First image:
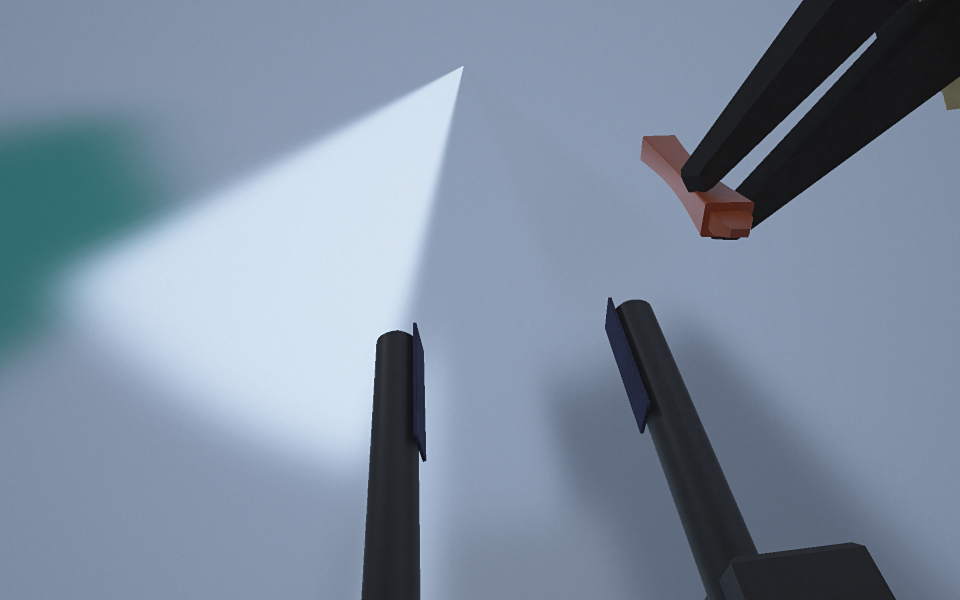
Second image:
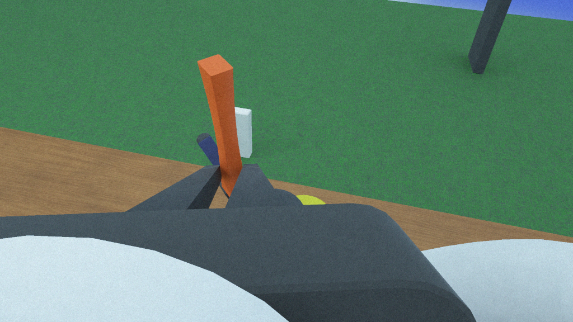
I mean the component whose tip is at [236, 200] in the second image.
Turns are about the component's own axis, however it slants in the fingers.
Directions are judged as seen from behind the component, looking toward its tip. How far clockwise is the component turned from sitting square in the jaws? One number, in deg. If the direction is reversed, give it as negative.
-31.4

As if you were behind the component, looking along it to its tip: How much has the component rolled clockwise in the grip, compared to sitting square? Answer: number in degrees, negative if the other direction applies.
-31.4

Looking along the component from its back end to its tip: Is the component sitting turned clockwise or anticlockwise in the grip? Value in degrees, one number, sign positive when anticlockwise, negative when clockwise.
31.4

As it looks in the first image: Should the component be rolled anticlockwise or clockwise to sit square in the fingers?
Anticlockwise
